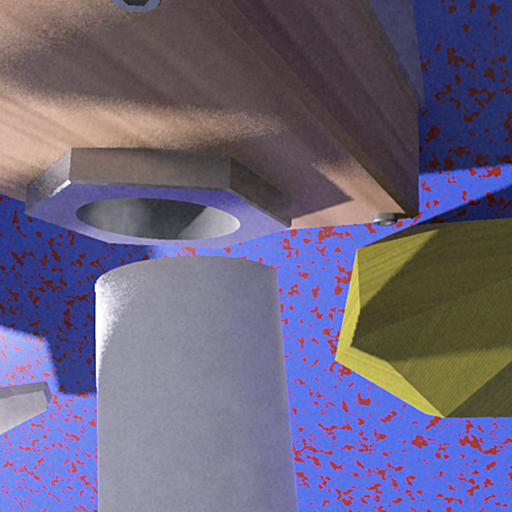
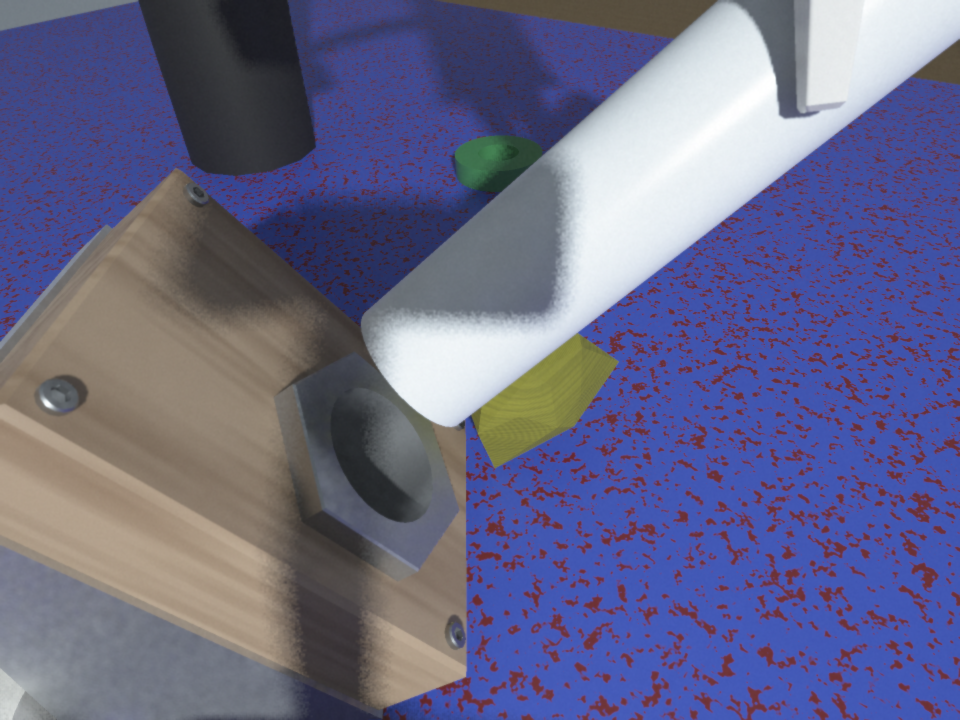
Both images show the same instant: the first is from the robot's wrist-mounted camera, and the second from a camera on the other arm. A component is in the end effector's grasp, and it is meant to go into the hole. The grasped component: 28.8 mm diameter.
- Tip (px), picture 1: (187, 283)
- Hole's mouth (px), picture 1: (158, 221)
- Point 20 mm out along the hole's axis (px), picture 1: (151, 332)
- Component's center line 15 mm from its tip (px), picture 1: (192, 377)
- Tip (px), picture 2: (414, 366)
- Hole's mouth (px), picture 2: (385, 452)
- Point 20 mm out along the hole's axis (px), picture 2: (463, 407)
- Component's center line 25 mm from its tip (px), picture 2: (510, 287)
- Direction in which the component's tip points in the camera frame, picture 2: [-0.75, 0.60, 0.29]
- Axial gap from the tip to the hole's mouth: 12.8 mm
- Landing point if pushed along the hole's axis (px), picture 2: (367, 396)
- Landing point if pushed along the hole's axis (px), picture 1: (191, 206)
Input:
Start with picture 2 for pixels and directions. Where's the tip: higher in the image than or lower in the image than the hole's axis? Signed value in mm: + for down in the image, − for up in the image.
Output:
-11.6
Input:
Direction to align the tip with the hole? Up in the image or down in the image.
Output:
Down
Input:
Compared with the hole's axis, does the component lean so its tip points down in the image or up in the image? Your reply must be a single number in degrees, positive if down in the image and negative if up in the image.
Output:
6.9
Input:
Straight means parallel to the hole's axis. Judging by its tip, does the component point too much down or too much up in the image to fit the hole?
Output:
down
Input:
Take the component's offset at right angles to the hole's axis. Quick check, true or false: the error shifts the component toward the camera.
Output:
False
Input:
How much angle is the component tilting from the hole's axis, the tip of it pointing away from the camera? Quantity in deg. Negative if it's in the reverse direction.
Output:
-5.5
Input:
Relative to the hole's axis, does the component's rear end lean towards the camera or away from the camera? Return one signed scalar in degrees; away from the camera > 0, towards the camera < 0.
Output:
5.5
